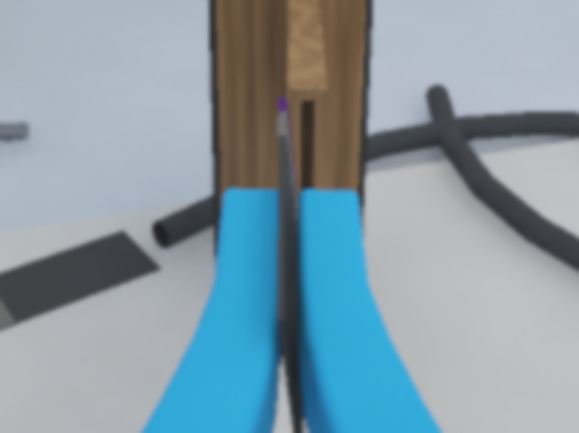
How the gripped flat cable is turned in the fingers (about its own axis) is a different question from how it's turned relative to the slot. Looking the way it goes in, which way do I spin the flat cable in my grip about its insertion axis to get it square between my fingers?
Clockwise
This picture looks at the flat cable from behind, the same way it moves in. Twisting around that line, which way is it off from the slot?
Counterclockwise.
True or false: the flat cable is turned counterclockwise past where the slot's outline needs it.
True
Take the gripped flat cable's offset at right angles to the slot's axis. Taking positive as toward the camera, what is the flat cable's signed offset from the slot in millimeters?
+3 mm
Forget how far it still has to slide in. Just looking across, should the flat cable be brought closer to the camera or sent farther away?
farther away
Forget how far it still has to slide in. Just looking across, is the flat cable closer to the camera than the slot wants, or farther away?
closer
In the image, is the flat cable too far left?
Yes
